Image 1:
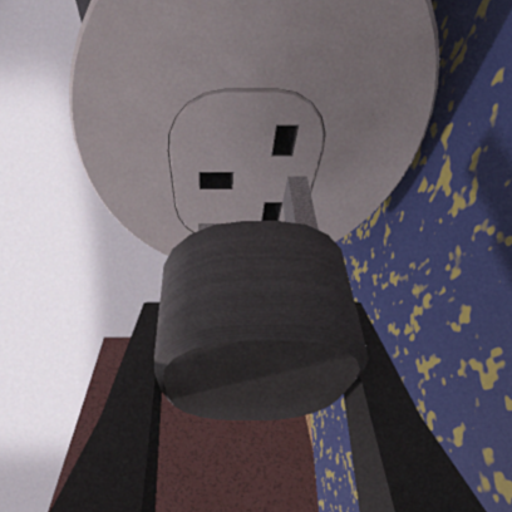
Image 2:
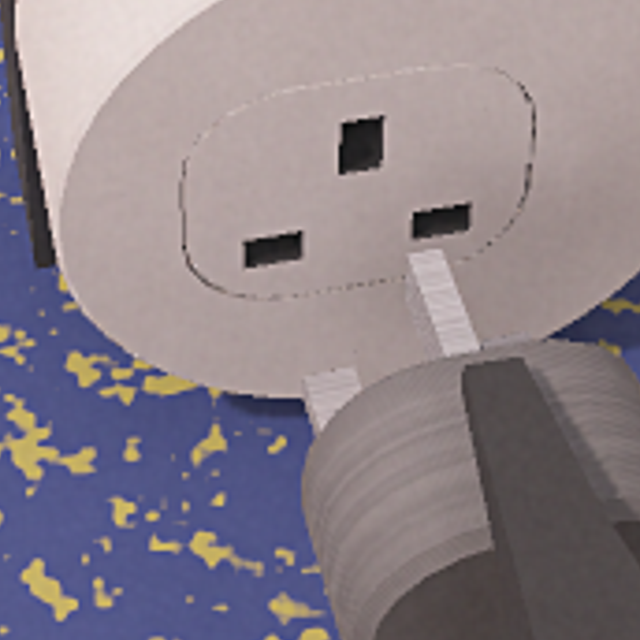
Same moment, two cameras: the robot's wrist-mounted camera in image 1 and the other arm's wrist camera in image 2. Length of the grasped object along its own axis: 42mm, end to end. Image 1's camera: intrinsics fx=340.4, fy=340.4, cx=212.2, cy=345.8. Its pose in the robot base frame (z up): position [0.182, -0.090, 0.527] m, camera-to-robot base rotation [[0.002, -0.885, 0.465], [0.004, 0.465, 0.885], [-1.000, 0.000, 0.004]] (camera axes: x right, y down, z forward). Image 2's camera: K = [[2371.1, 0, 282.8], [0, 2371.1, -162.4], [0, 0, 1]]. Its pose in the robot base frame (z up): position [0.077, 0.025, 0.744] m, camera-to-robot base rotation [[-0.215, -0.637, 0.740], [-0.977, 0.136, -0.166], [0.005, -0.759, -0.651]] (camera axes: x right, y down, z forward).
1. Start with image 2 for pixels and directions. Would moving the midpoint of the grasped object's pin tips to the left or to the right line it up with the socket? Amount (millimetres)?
2.2 mm left

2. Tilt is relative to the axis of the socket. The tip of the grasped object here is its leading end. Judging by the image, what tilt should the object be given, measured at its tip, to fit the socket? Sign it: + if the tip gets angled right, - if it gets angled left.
2°

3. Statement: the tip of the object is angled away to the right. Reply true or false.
false

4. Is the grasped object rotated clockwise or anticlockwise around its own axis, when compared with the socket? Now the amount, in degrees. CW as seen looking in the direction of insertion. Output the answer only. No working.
0 degrees
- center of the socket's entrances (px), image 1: (243, 180)
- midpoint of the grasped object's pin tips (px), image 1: (245, 228)
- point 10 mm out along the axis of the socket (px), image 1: (244, 205)
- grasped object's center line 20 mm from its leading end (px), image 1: (249, 294)
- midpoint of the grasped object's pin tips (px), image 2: (419, 311)
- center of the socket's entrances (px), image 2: (359, 186)
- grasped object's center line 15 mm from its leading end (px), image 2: (457, 414)
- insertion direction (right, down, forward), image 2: [-0.21, -0.64, 0.74]
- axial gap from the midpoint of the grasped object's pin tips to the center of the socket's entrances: 20.6 mm
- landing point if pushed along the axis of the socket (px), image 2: (376, 181)
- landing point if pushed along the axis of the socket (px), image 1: (242, 173)

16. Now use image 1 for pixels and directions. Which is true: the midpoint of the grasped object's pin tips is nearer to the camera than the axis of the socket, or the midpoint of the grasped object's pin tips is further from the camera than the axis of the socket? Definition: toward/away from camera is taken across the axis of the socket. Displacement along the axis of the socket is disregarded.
nearer

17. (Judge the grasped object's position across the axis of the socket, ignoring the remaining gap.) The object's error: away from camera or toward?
Toward the camera.
